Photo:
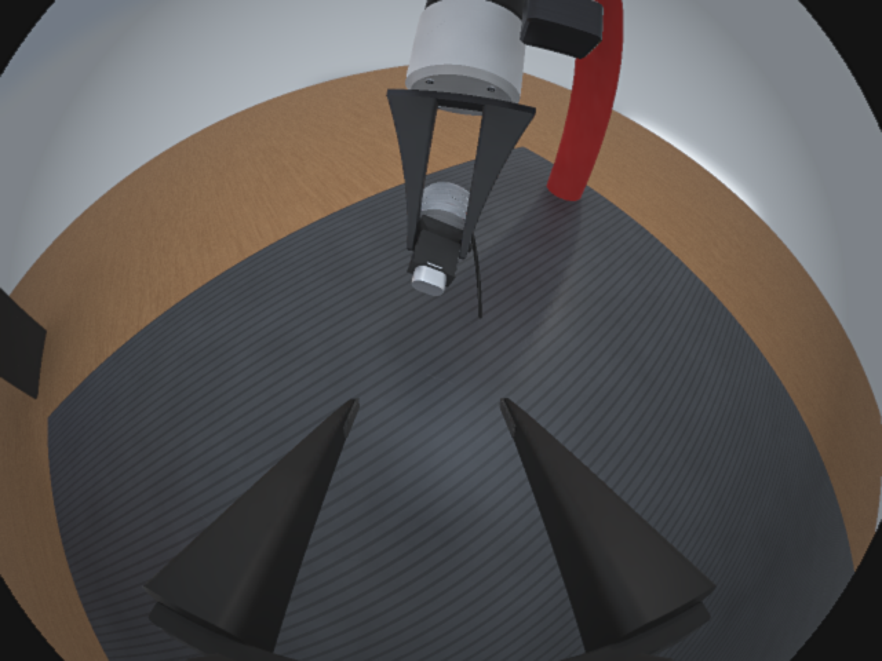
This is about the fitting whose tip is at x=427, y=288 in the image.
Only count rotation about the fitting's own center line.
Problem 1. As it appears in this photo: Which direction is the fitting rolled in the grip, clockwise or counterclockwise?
Clockwise
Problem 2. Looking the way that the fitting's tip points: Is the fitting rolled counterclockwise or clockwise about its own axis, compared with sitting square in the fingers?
Counterclockwise
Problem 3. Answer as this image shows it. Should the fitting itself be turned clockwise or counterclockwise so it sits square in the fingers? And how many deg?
Counterclockwise, 18.2 degrees
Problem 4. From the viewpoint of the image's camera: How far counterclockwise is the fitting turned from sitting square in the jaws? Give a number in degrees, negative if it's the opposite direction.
-18.2
